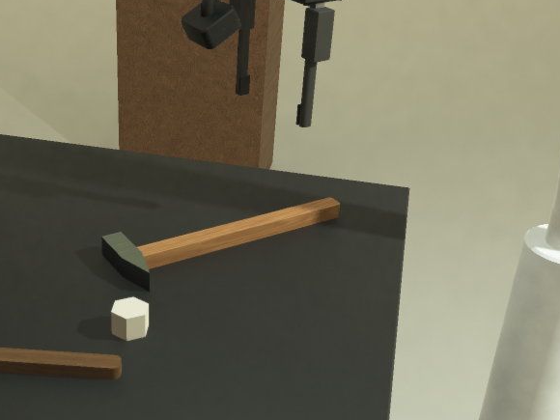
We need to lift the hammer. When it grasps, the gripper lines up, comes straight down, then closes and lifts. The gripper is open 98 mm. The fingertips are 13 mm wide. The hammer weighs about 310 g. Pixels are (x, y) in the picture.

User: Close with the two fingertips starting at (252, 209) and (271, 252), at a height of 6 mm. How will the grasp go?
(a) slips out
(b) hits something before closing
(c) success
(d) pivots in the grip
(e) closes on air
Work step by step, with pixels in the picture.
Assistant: Way in: clear.
The fingers overlap it by 11 mm from their tips.
Width at the pads: 25 mm
Once gripped, the pads press on it about 15° from head-on.
Weight: about 310 g
Center of mass: (146, 253), 140 mm horizontally from the middle of where it's gripped
That's more twist than the pads can resist.
Answer: d
